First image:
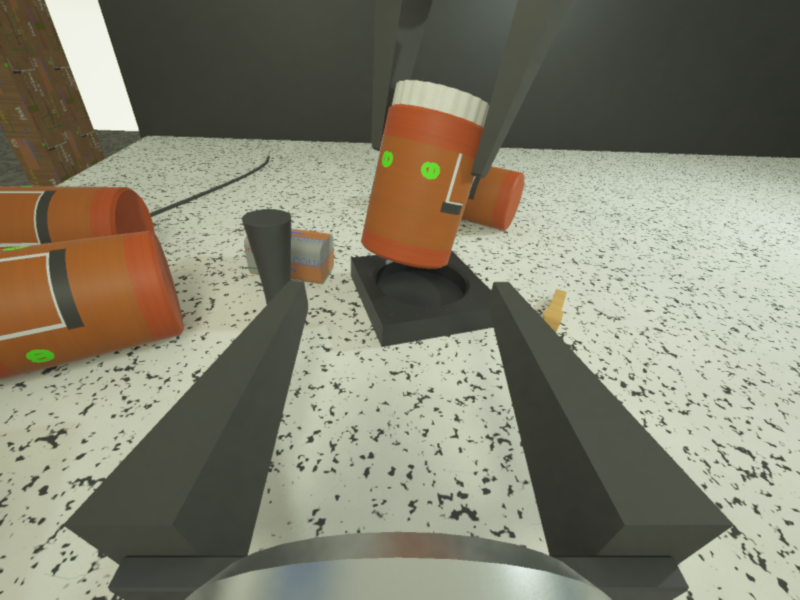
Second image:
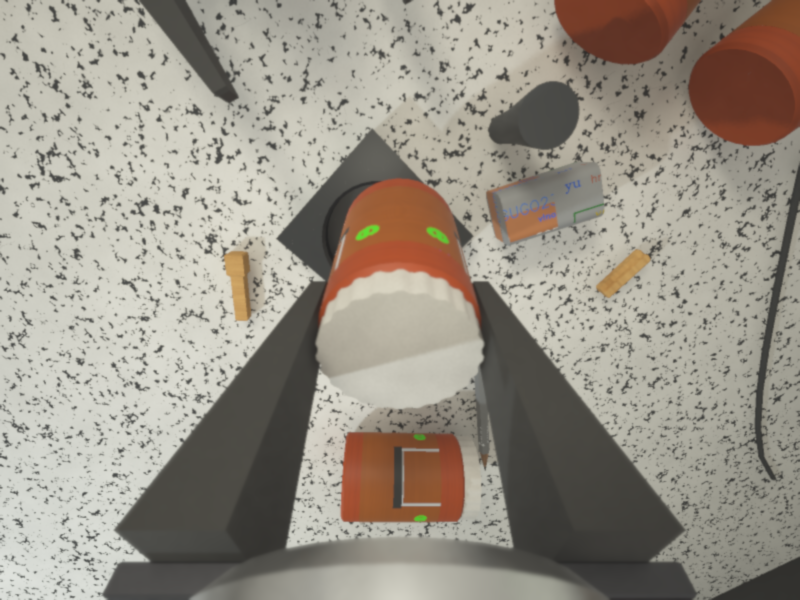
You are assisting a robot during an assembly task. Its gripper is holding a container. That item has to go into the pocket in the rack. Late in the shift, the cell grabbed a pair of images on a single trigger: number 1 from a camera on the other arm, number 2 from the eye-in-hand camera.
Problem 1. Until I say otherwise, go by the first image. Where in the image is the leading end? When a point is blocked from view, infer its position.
(403, 253)
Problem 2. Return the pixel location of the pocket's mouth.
(421, 278)
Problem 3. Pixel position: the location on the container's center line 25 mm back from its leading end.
(412, 218)
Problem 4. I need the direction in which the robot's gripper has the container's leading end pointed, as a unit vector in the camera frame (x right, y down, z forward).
[-0.24, 0.91, 0.35]
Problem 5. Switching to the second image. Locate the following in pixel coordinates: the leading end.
(399, 231)
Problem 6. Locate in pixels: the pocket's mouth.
(378, 240)
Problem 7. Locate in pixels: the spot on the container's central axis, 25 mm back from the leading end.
(399, 253)
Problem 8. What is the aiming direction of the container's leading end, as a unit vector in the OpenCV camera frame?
[0.00, -0.61, 0.80]
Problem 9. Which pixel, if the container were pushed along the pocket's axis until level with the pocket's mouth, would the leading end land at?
(398, 225)
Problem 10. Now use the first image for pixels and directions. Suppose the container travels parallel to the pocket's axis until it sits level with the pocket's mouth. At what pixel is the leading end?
(401, 278)
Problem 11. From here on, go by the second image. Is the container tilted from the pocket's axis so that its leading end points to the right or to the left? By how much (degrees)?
right, 3°
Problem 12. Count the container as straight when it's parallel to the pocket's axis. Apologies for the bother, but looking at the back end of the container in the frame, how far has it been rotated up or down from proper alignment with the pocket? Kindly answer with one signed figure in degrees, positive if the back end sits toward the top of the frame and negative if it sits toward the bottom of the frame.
-16°
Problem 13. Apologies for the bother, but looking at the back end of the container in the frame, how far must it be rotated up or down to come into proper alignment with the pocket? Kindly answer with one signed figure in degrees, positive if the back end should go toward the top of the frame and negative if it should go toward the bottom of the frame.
+16°
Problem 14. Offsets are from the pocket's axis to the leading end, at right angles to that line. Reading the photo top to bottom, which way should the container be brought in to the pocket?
Toward the bottom
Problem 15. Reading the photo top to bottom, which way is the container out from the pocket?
Toward the top
